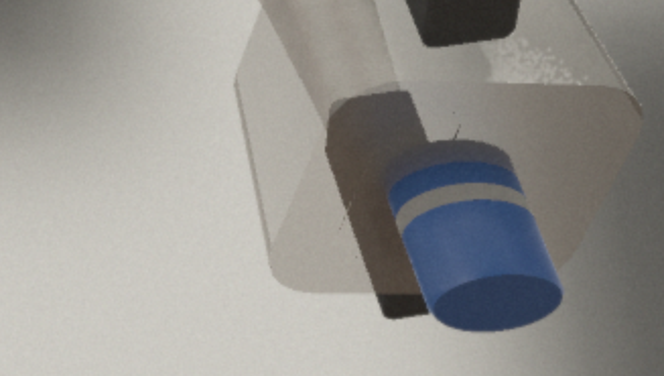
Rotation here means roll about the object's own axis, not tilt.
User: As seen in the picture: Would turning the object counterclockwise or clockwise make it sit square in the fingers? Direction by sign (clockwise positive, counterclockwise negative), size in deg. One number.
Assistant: -13
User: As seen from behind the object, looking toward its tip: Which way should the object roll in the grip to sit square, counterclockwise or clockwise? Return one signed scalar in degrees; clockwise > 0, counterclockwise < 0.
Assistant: 13
